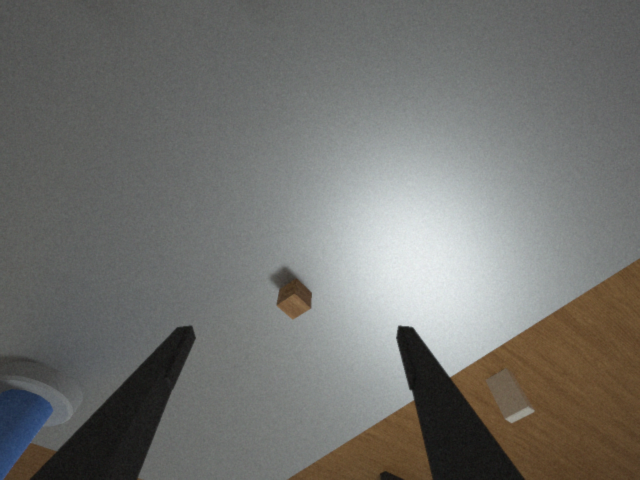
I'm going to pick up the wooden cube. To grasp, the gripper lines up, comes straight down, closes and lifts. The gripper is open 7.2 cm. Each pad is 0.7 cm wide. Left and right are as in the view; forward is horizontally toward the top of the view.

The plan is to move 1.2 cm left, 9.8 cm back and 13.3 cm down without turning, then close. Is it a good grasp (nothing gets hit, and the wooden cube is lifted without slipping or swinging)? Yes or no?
Yes

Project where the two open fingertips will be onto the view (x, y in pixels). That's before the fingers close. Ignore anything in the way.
(255, 297) and (337, 297)

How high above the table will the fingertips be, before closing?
1.1 cm
